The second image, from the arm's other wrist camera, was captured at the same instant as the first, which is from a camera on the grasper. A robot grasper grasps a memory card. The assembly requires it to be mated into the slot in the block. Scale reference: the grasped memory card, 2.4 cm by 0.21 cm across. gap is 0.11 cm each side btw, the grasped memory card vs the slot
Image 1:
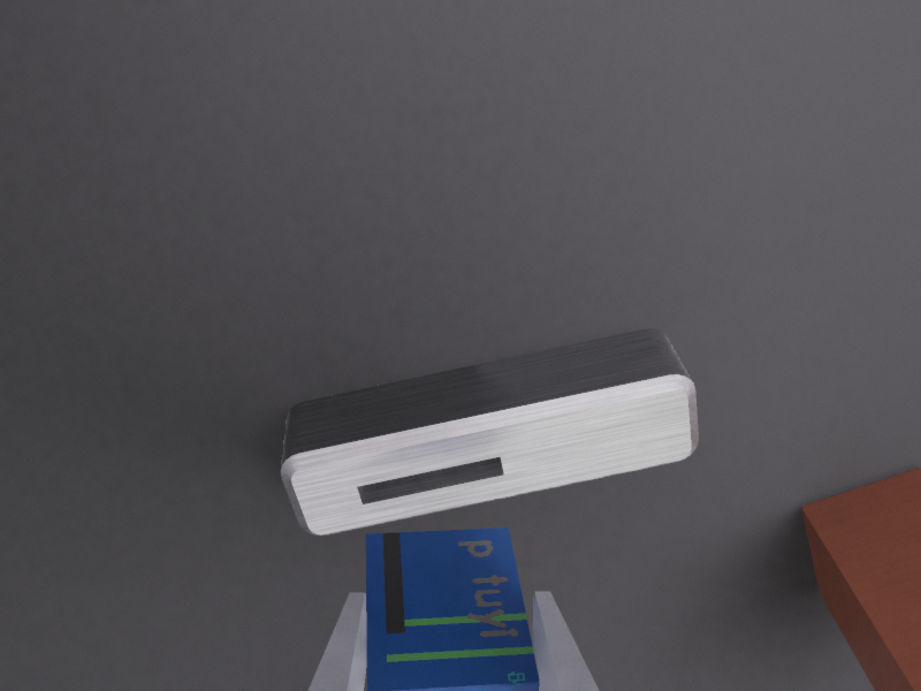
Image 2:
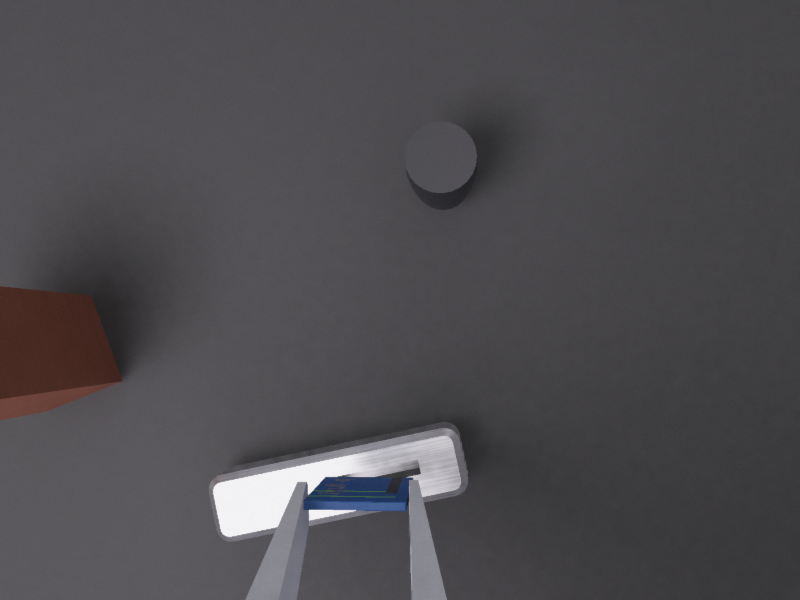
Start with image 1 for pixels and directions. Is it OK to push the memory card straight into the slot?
No. Roll the memory card 12 degrees anticlockwise, as seen from its back end. Shift the memory card 1.0 mm nearer to the camera. Then slide it straight in.
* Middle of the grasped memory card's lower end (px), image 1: (437, 534)
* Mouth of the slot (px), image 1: (430, 480)
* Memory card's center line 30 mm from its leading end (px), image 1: (452, 681)
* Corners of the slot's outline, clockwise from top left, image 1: (356, 486), (500, 456), (504, 474), (362, 504)
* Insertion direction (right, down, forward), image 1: [-0.09, -0.51, 0.85]
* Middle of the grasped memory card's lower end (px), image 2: (369, 480)
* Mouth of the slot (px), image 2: (375, 476)
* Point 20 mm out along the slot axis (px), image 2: (367, 489)
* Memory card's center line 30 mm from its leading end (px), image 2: (355, 504)
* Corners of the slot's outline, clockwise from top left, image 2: (329, 477), (417, 459), (421, 474), (332, 492)
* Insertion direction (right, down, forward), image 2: [0.07, 0.04, 1.00]
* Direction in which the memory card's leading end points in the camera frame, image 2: [0.07, 0.04, 1.00]
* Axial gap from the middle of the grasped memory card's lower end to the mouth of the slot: 13.0 mm
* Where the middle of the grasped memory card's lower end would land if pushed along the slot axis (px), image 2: (374, 472)
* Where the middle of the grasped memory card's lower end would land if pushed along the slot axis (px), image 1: (432, 485)
